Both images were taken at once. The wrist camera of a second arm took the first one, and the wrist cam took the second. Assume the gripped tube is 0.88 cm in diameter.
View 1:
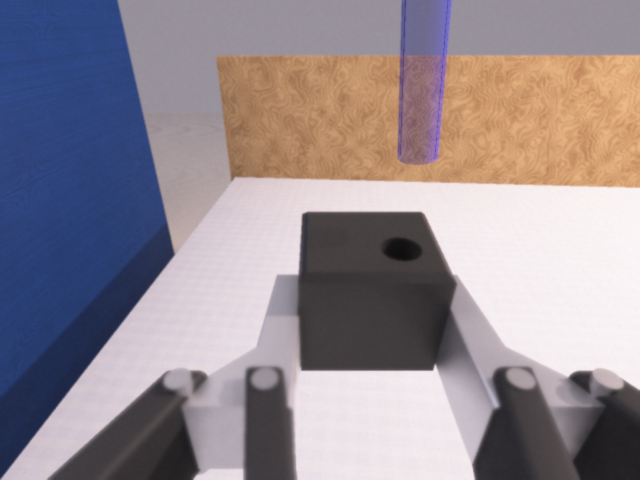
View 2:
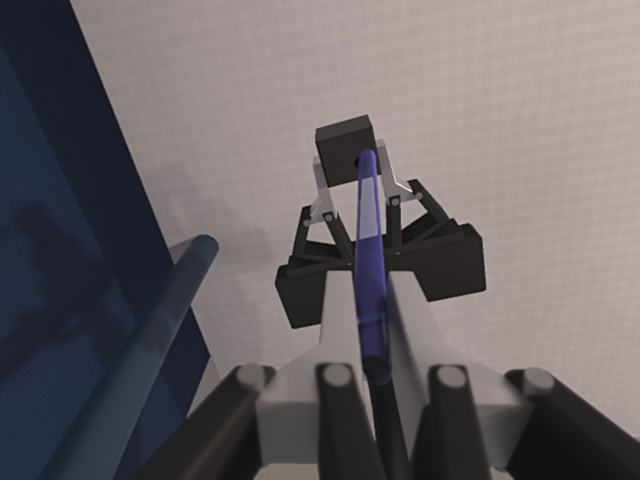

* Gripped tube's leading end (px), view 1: (417, 157)
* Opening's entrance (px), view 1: (401, 248)
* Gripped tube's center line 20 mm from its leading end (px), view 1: (422, 60)
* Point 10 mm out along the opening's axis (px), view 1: (407, 211)
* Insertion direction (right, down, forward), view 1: [0.00, 0.82, 0.57]
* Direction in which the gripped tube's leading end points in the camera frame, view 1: [0.09, 0.83, 0.55]
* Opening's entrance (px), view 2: (362, 163)
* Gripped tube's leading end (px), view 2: (367, 157)
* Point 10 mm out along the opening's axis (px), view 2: (363, 169)
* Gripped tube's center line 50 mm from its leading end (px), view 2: (367, 194)
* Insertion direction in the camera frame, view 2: [0.01, -0.53, 0.85]
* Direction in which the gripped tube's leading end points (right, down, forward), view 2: [0.11, -0.52, 0.85]
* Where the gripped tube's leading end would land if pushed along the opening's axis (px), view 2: (363, 146)
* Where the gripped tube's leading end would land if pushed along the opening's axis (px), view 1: (406, 227)
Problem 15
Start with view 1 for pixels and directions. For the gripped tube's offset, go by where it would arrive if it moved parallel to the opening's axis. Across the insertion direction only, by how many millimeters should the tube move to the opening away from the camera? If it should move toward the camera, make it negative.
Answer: -10.1 mm
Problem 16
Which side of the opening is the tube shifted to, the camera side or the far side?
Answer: The far side, 10.1 mm.
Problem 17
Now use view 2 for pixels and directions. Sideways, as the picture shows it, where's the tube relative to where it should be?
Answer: Too far right
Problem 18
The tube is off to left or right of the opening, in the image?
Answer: Right
